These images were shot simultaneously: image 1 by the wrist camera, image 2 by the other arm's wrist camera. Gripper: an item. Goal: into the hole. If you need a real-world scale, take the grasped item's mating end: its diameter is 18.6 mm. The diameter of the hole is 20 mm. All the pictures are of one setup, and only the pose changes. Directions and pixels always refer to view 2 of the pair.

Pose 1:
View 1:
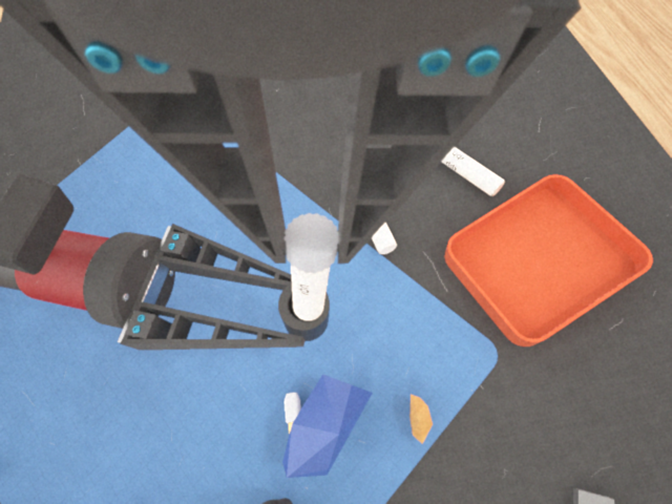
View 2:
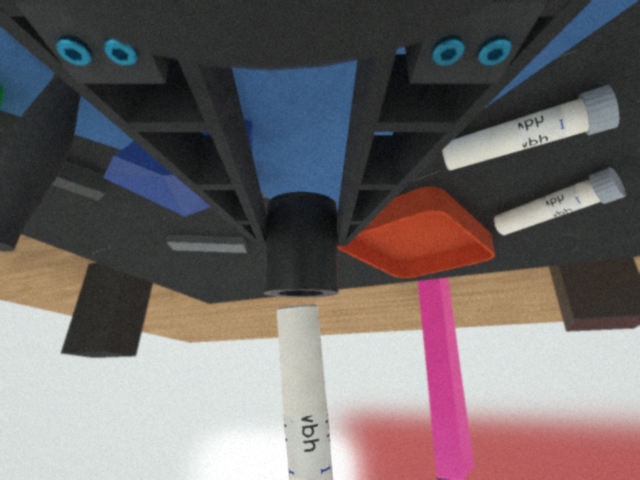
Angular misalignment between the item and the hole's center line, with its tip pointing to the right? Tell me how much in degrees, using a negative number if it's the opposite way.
-5
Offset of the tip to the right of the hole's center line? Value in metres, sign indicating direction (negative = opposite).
-0.0018
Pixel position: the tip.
(297, 306)
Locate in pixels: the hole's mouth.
(301, 293)

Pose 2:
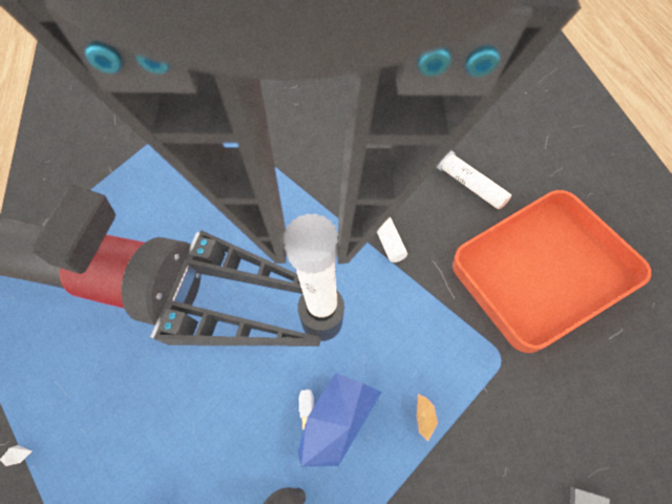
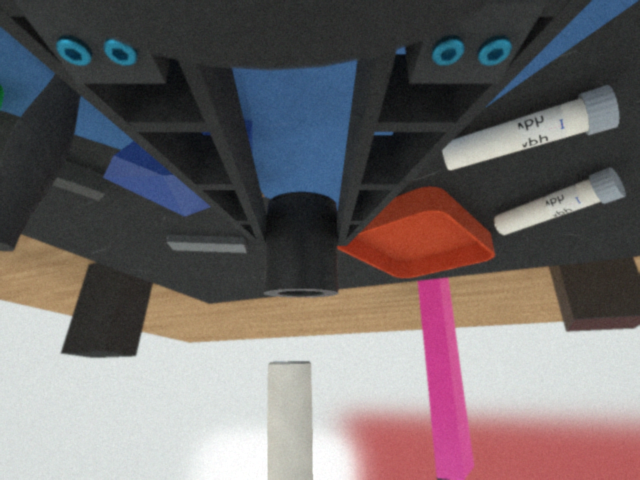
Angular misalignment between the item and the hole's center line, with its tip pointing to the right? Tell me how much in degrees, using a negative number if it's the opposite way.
-1
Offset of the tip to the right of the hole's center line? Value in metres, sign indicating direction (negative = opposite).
-0.0048
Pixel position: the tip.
(289, 361)
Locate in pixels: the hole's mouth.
(301, 293)

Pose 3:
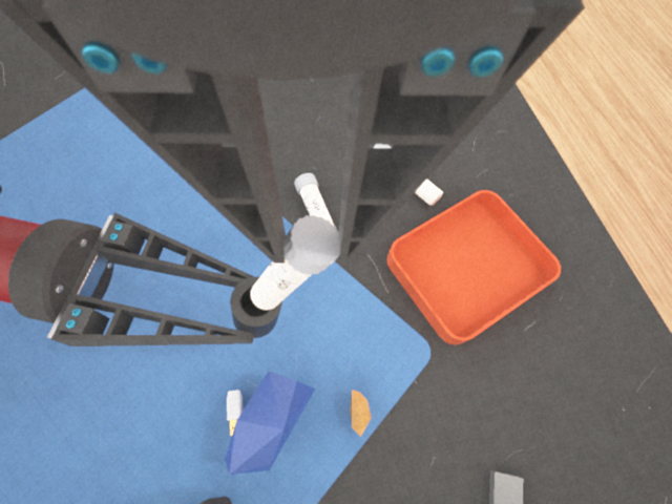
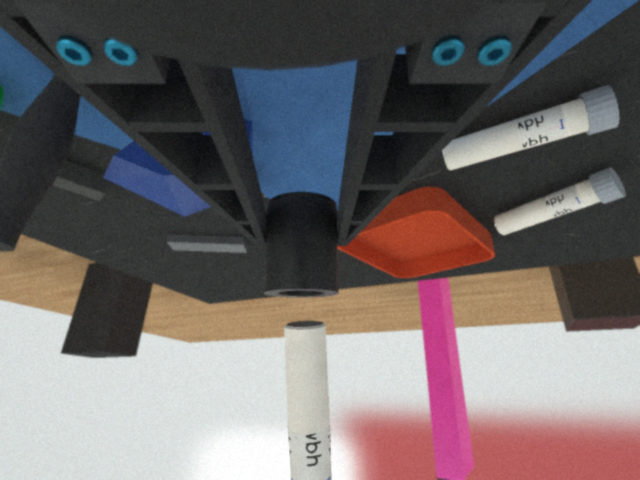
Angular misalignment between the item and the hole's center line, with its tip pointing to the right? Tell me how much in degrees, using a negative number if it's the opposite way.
-3
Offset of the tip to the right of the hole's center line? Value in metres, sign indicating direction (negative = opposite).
0.0016
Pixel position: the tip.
(304, 323)
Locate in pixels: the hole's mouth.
(301, 293)

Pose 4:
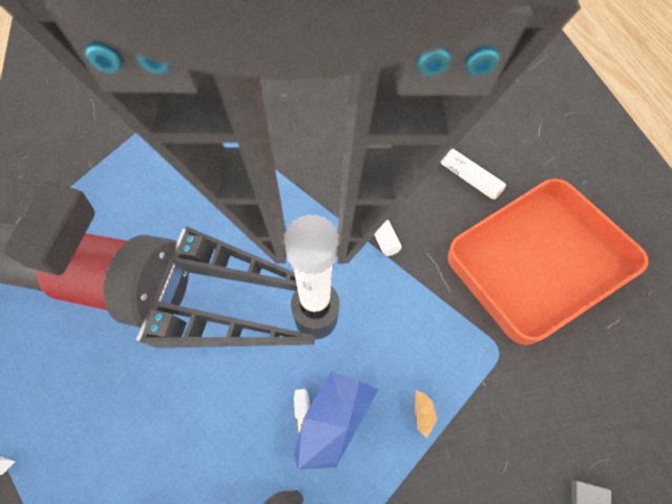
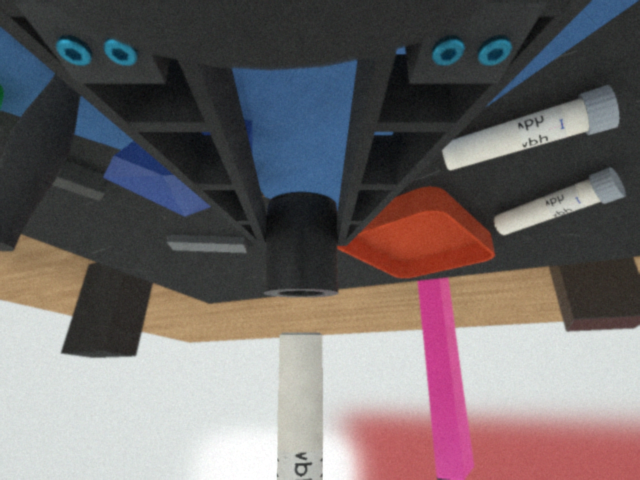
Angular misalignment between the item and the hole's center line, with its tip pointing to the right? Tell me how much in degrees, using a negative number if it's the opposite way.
0
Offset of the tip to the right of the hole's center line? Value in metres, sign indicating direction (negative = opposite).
0.0000
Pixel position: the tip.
(301, 332)
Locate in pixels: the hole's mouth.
(301, 293)

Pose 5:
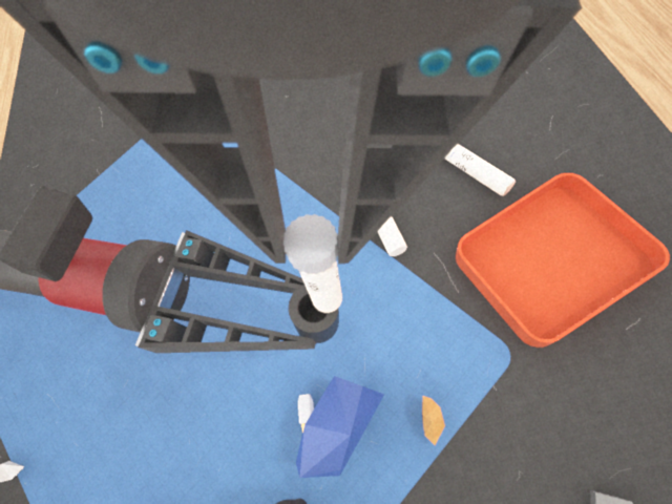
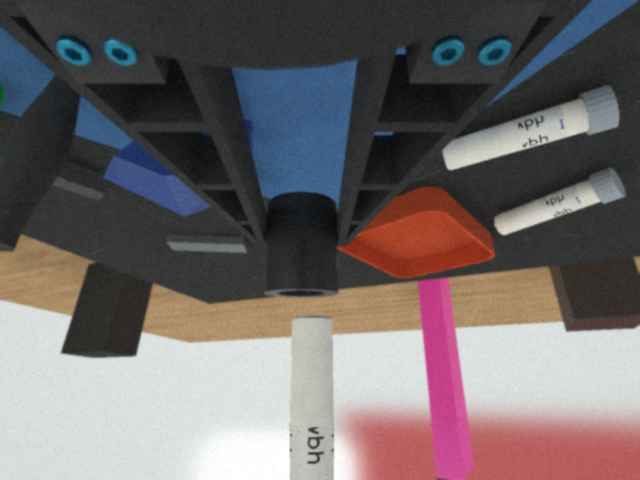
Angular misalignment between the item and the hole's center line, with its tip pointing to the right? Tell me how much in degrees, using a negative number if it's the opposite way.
0
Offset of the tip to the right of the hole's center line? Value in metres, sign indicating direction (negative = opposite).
0.0050
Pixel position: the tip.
(312, 317)
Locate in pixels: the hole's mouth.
(301, 293)
